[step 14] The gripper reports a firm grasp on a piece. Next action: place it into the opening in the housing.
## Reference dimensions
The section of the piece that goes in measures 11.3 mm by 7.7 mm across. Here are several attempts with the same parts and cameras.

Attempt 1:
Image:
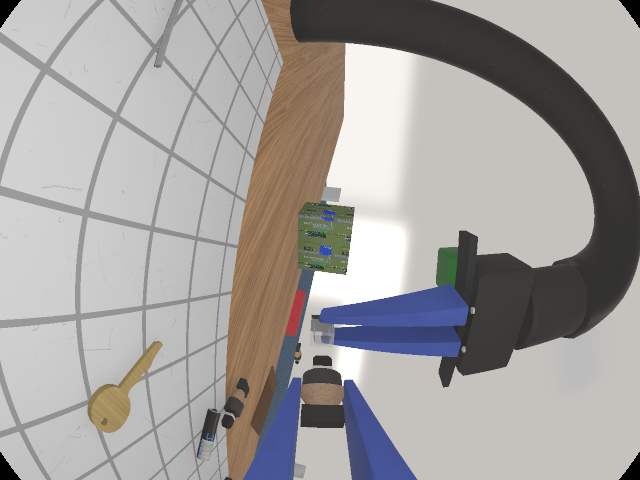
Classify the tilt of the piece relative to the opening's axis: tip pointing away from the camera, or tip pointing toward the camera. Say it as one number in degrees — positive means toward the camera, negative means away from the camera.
0
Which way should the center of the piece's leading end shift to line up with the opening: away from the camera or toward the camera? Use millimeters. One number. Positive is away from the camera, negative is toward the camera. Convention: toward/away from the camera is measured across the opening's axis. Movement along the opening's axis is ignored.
0.0
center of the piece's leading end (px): (322, 358)
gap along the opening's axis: 19.4 mm

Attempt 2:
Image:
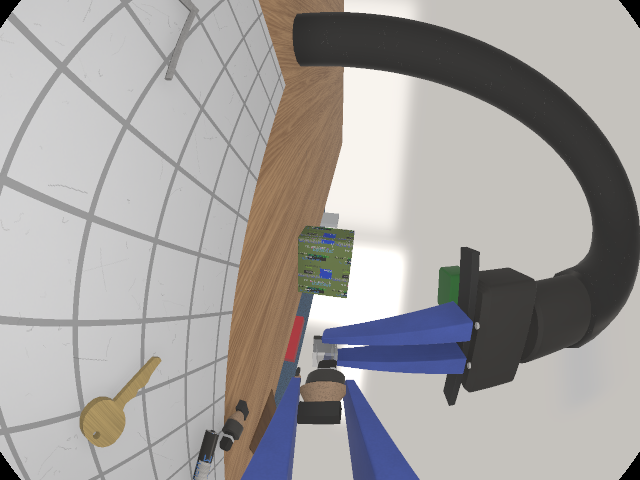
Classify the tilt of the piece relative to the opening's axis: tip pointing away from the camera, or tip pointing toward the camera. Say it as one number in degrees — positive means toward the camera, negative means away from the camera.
-3
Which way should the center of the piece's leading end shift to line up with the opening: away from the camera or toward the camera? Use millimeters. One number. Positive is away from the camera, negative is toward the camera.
4.8
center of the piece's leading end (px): (328, 363)
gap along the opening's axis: 9.7 mm

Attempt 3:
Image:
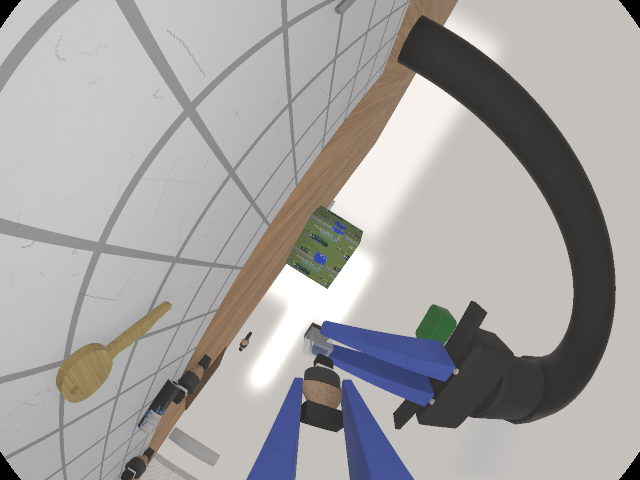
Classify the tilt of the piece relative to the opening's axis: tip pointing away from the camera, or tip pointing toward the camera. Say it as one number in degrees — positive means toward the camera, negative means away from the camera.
2
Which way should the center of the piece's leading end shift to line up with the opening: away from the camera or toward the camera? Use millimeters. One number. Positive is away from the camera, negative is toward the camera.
4.4
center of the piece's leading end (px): (322, 358)
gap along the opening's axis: 12.0 mm

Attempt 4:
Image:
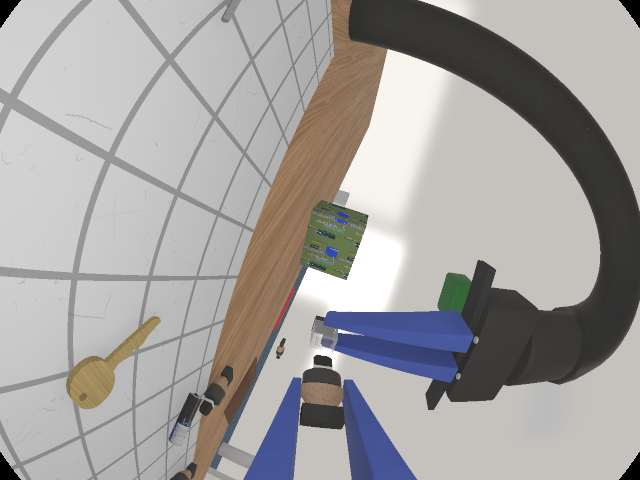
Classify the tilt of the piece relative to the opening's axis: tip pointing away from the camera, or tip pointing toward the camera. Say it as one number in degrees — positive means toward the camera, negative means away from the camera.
0
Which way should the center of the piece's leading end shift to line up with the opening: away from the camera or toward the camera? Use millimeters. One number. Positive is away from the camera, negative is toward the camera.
-1.5
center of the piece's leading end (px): (321, 358)
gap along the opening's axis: 14.1 mm
